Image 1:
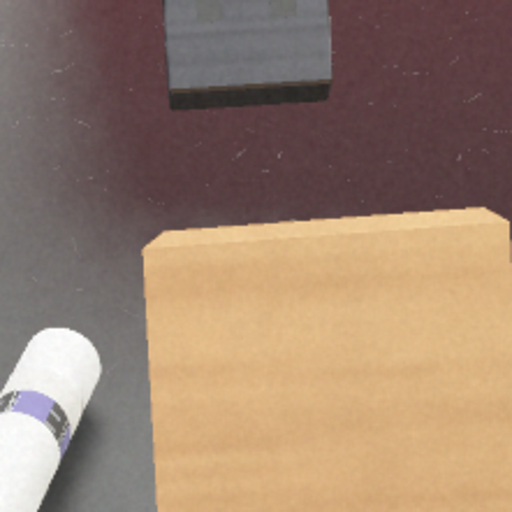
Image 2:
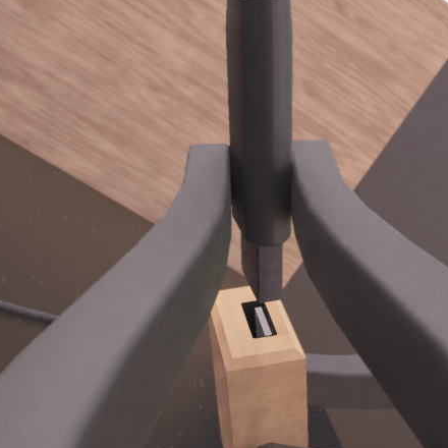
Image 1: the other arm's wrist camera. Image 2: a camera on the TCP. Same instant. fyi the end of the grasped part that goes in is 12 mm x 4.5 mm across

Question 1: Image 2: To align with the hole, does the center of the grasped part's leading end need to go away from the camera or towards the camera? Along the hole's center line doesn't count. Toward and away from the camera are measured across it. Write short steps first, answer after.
Image 2: tip at (261, 284), hole at (258, 318)
Image 1: tip at (249, 97), hole at (314, 237)
Let g be the gap along the axis, d the offset away from image 2's camera, and s the offset to the right in image 2
s ≈ 0.9 mm
In image 2 it looks 6.1 mm out along the axis: 0.81 g + 0.59 d = 6.1
In image 1 it looks -4.2 mm across the axis (right is positive): 0.99 d - 0.16 s = -4.2
Solving: g = 10.5 mm, d = -4.1 mm
So: Away
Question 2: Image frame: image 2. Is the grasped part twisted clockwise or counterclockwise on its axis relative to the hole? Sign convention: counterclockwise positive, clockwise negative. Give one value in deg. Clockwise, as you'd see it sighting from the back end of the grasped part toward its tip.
3
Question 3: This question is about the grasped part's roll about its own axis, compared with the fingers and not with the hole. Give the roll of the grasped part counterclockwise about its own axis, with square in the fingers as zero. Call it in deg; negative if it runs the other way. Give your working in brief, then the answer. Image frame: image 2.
Across its tip, its midline runs from (249, 286) to (273, 282)
Square in the fingers, that would run from (249, 284) to (273, 284)
So it's rolled about 14° counterclockwise
So: 14
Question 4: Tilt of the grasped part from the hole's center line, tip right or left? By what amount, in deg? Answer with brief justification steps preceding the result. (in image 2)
Tip at (261, 284)
30 mm back along its center line: (259, 128)
If it were straight, that would be at (252, 128)
The difference has a component of 7.1 px right
At about 6.2 px/mm, that's 7.1 / 6.2 = 1.1 mm
Its back end leans asin(1.1 / 30) = 2° that way, so its tip points left
So: 2° left
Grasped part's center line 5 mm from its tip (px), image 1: (245, 28)
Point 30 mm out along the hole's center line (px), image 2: (249, 178)
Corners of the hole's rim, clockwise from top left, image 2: (240, 302), (263, 299), (277, 335), (252, 339)
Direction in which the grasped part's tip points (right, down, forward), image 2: [0.05, 0.88, 0.47]
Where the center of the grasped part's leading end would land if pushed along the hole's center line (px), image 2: (264, 330)
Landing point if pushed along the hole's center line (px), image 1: (257, 240)
